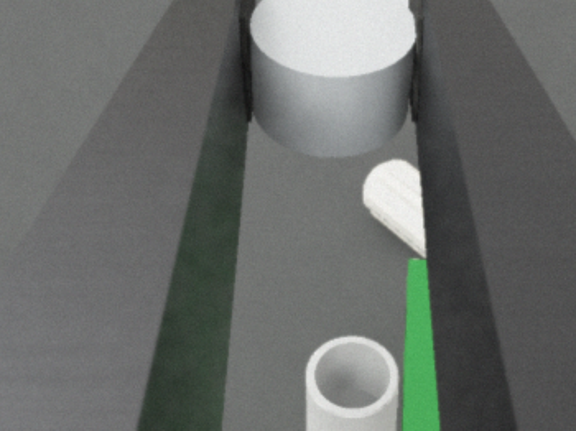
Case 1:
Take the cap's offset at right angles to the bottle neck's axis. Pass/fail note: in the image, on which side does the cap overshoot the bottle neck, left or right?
Left
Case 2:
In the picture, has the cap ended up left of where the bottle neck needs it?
Yes
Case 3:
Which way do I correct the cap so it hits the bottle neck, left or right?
right
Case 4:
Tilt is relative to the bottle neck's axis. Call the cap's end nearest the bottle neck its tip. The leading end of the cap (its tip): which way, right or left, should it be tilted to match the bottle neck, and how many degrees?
Right, 2°
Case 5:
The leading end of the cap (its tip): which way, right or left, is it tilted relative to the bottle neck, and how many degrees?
Left, 2°
